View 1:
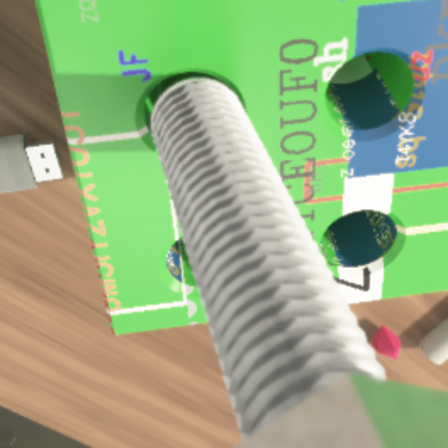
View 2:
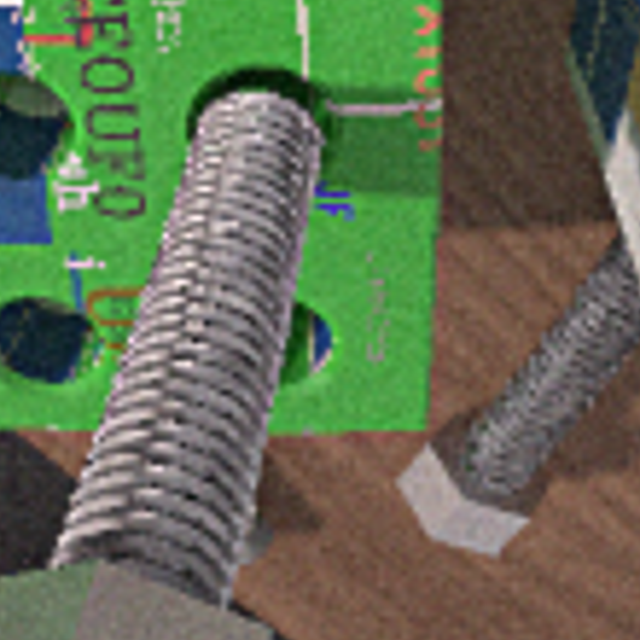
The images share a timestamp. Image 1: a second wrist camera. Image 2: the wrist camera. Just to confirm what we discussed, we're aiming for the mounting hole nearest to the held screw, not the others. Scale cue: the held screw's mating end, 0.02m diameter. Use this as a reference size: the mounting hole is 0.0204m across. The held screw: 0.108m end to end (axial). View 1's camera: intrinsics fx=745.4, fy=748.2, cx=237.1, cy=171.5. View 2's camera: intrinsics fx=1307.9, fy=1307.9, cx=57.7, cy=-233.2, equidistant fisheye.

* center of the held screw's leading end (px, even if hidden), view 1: (195, 117)
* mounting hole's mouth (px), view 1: (191, 117)
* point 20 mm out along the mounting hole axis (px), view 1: (199, 174)
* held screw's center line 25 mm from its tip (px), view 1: (220, 178)
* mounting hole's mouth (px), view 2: (264, 129)
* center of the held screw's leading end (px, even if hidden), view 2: (258, 139)
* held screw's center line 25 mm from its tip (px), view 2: (232, 246)
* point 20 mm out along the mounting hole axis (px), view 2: (259, 202)
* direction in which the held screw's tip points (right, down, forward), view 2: [0.27, -0.36, 0.89]
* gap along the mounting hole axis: 1.5 mm
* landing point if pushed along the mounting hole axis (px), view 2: (259, 134)
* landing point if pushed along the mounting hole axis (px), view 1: (194, 113)
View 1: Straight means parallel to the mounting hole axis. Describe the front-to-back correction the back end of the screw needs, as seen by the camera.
Leaning away from the camera
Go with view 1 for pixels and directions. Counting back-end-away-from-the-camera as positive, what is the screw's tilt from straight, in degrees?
-5.3 degrees
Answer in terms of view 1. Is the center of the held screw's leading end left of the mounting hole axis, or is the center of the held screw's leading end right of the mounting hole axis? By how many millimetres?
right, 0.8 mm
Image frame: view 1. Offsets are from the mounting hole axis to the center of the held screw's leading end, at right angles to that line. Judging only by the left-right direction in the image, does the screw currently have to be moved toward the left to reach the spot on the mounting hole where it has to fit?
Yes
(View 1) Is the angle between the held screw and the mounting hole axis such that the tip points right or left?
left
